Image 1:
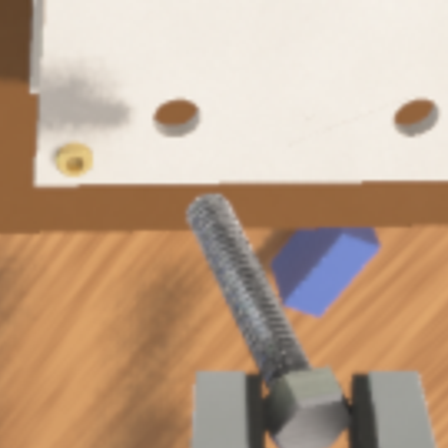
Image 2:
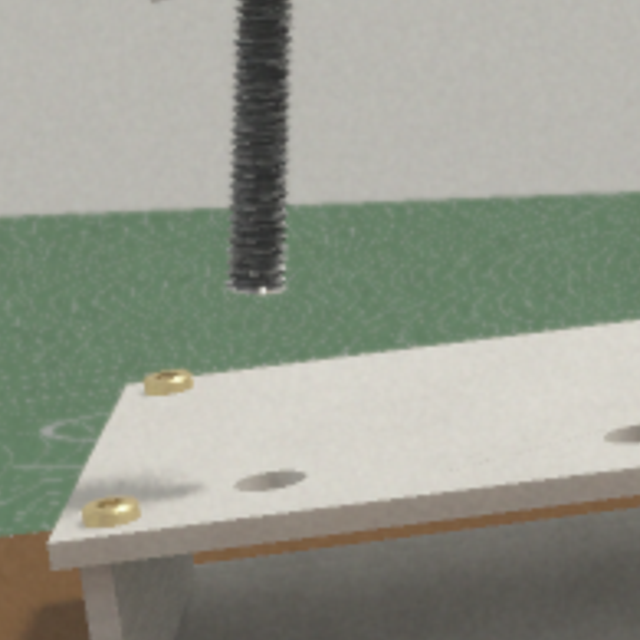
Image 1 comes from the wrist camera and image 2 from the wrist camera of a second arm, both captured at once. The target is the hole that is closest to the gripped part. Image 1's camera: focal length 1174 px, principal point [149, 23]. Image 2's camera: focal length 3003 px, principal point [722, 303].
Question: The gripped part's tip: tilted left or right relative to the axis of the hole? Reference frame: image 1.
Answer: left
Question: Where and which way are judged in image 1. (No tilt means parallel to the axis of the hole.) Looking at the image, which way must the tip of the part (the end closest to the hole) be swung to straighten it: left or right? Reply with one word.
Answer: right
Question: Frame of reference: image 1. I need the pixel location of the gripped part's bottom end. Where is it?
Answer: [206, 209]
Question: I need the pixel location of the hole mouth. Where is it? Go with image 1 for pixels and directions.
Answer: [177, 118]
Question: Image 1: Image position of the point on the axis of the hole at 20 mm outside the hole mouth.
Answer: [197, 214]
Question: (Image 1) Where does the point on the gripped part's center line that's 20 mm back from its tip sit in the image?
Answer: [261, 319]
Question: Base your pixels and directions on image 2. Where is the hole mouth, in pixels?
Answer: [269, 481]
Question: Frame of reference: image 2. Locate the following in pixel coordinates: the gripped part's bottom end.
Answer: [255, 289]
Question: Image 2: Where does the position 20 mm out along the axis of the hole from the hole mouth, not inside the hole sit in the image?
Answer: [240, 283]
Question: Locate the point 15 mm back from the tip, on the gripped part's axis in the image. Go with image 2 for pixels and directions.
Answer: [260, 136]
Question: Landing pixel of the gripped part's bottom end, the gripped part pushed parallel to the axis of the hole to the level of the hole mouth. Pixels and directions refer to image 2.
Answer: [283, 479]
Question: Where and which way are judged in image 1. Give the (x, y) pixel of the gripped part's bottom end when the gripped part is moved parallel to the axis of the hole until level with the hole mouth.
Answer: [185, 117]
